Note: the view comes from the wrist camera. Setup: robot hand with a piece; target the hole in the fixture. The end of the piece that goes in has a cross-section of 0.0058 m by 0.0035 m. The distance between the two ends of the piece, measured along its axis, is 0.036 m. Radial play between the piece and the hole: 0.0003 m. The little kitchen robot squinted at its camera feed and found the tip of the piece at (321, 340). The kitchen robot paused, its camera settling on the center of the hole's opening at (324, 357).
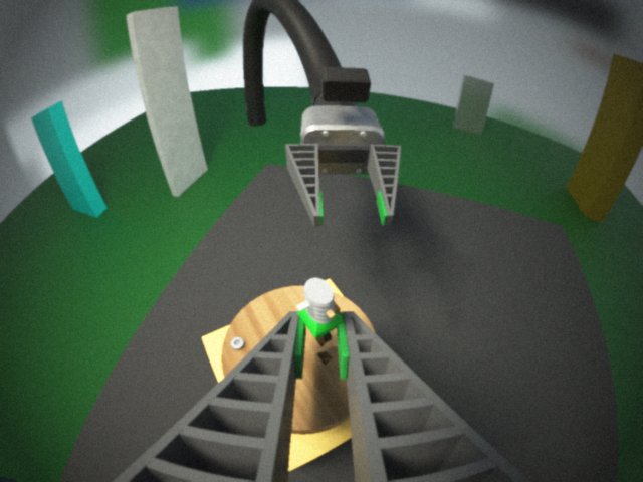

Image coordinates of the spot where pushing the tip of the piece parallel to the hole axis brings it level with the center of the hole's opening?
(321, 347)
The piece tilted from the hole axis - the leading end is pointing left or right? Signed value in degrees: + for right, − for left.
1
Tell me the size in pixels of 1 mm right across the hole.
2.3
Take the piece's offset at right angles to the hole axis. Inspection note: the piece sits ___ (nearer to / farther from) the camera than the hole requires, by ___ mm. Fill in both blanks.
Farther from, 4.8 mm
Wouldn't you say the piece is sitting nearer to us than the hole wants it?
No
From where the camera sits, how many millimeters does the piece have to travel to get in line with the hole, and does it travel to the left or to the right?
1.6 mm, to the right
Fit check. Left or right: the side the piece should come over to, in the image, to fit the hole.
Right
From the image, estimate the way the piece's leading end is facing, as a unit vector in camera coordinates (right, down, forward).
[0.02, 0.73, 0.68]
